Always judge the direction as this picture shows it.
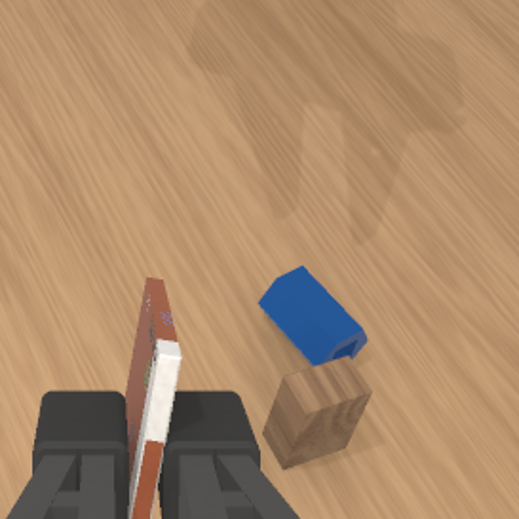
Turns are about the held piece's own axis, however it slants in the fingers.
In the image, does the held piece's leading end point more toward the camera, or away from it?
away
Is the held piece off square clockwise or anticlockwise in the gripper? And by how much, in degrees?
9.7° clockwise
